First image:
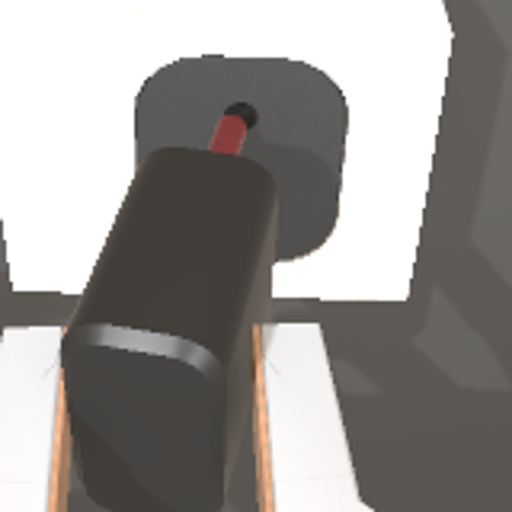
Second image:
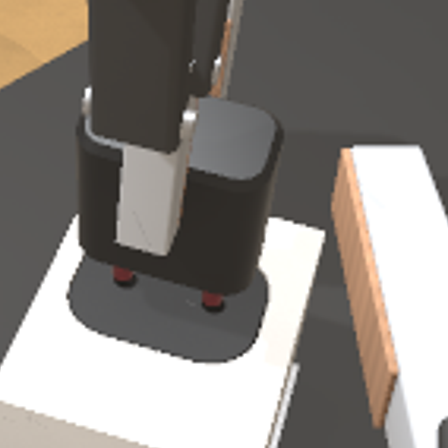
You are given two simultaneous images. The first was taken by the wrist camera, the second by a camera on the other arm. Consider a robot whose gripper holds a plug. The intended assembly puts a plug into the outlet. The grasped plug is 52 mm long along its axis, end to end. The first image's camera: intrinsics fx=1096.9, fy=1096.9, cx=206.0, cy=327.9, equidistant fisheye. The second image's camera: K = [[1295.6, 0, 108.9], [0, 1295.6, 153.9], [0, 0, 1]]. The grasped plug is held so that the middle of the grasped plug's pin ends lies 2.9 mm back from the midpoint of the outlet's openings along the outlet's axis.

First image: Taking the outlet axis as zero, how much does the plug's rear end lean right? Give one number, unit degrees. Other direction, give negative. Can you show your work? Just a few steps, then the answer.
Leading end at [231, 176]
50 mm back along its center line: [147, 428]
If it were straight, that would be at [226, 435]
The difference has a component of 79.6 px left
At about 8.39 px/mm, that's 79.6 / 8.39 = 9.5 mm
Its rear end leans asin(9.5 / 50) = 11° that way, so its leading end points right
=> -11
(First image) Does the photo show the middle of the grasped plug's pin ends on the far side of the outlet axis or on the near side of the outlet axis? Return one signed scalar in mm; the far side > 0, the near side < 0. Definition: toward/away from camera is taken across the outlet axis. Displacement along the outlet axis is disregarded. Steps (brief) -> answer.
The first image: leading end at [231, 176], outlet at [239, 167]
The second image: leading end at [167, 285], outlet at [169, 291]
Let g be the gap along the axis, d the offset away from the first image's camera, and s the offset to the right in the first image
s ≈ -1.2 mm
In the first image it looks 1.4 mm out along the axis: 0.6 g + 0.8 d = 1.4
In the second image it looks 1.1 mm out along the axis: 0.68 g - 0.12 d + 0.73 s = 1.1
Solving: g = 2.8 mm, d = -0.4 mm
=> -0.4
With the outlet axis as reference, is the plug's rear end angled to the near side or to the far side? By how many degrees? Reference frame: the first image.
0 deg
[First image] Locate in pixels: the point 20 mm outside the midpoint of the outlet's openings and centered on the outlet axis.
[238, 253]
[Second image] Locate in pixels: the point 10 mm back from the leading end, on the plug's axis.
[169, 259]
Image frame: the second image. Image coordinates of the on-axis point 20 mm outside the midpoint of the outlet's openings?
[178, 223]
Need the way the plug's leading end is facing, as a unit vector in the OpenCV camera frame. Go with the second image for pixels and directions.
[-0.01, 0.61, 0.79]
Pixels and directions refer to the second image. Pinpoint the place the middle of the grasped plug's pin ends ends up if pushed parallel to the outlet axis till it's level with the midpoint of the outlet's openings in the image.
[165, 295]
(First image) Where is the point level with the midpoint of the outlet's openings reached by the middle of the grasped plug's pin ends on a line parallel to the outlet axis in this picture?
[231, 165]
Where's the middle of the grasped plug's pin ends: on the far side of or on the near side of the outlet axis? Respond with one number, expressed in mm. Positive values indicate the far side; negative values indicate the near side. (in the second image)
-1.1
